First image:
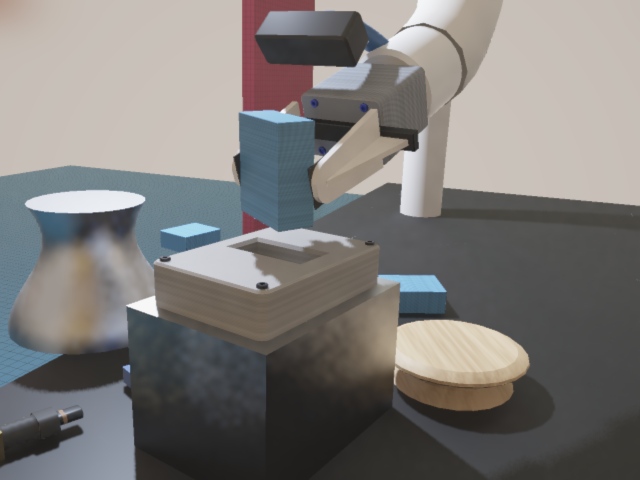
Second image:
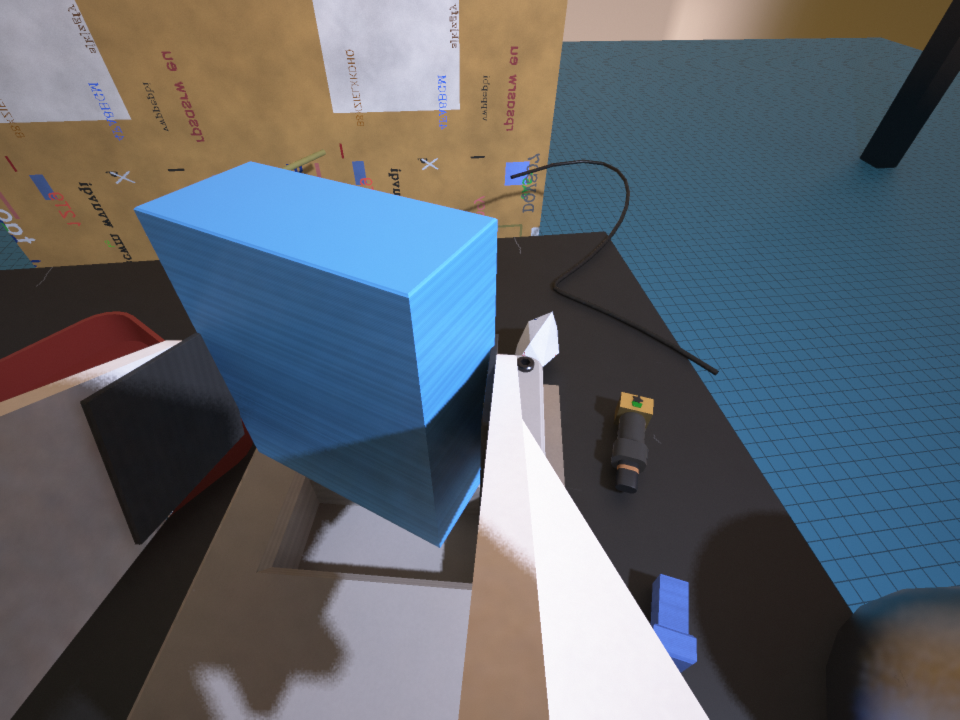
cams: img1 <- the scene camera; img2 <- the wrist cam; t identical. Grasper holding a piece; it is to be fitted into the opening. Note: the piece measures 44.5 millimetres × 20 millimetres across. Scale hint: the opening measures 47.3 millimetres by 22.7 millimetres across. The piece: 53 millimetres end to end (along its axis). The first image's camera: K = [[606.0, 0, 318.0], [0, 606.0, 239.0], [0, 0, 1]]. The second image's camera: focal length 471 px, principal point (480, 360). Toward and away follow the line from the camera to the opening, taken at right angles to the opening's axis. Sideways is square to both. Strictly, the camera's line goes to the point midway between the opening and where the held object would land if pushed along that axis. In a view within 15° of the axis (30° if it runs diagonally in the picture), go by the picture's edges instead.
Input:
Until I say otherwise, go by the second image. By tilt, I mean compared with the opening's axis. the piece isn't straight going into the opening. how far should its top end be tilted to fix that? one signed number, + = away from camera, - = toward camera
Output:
-4°

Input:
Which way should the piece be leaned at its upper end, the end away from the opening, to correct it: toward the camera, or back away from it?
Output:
Toward the camera

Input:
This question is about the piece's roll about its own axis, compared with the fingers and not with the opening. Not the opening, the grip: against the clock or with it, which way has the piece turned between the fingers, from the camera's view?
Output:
with

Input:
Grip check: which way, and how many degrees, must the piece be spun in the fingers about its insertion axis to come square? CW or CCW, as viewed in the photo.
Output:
CCW 24°

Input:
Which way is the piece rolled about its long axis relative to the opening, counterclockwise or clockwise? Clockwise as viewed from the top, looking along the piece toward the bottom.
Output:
Clockwise

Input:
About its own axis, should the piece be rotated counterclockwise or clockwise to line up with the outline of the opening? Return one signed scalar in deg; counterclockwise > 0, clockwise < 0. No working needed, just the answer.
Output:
+24

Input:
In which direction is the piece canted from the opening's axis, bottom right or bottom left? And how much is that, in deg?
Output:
0°

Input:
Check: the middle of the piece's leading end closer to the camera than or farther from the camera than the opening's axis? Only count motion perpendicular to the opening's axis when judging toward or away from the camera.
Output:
Farther

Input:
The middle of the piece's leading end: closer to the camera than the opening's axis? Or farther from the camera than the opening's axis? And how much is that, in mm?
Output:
5.0 mm farther
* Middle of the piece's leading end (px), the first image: (275, 218)
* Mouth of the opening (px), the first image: (277, 249)
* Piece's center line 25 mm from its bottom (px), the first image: (275, 171)
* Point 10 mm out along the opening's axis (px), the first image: (277, 231)
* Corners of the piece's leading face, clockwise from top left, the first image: (240, 210), (273, 205), (313, 226), (278, 232)
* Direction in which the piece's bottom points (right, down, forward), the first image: [-0.02, 0.95, 0.32]
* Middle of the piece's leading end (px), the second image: (373, 458)
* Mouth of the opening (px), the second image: (390, 521)
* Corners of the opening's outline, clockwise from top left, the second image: (304, 470), (495, 484), (490, 581), (269, 563)
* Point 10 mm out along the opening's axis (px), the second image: (384, 499)
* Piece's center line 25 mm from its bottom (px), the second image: (351, 370)
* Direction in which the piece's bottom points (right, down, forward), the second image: [0.00, 0.74, 0.67]
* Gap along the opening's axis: 18.6 mm
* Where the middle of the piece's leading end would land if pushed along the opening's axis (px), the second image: (384, 502)
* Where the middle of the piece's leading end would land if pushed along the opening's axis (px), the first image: (275, 252)
